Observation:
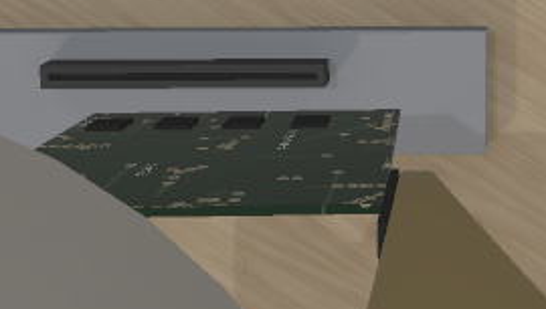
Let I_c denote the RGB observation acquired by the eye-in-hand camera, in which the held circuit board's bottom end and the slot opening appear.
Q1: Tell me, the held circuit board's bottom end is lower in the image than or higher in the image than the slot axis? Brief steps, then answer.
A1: Leading end at [248, 114], slot at [182, 76]
Gap along the axis ≈ 27.8 mm
Pushed straight in, it lands at [273, 84]
Its miss has a component of 7.7 px toward the bottom of the picture
Scale that way ≈ 3.84 px/mm
Offset = 7.7 / 3.84 = 2.0 mm
Answer: Lower
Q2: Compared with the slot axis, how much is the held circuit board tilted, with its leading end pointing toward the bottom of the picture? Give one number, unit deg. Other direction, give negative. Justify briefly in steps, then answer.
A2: Leading end at [248, 114]
50 mm back along its center line: [190, 177]
If it were straight, that would be at [180, 194]
The difference has a component of 16.3 px toward the top of the picture
At about 5.59 px/mm, that's 16.3 / 5.59 = 2.9 mm
Its tail end leans asin(2.9 / 50) = 3° that way, so its leading end points toward the bottom of the picture
Answer: 3
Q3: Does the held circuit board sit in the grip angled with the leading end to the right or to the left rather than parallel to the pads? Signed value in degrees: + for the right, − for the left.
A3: -2
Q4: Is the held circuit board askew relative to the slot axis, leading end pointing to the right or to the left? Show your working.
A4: Leading end at [248, 114]
50 mm back along its center line: [190, 177]
If it were straight, that would be at [180, 194]
The difference has a component of 10.5 px to the right
At about 5.81 px/mm, that's 10.5 / 5.81 = 1.8 mm
Its tail end leans asin(1.8 / 50) = 2° that way, so its leading end points to the left
Answer: Left
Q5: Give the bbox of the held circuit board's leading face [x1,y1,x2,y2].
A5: [100, 109, 394, 119]
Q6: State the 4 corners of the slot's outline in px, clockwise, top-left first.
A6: [51, 73], [313, 72], [313, 79], [51, 81]
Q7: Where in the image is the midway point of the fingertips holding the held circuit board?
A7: [188, 186]
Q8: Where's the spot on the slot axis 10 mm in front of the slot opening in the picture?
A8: [169, 86]
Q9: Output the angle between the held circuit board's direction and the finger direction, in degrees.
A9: 4°
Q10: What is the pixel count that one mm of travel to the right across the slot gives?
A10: 3.9
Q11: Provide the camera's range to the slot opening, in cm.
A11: 25.0 cm
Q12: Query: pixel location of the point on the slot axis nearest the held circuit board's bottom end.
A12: [144, 105]
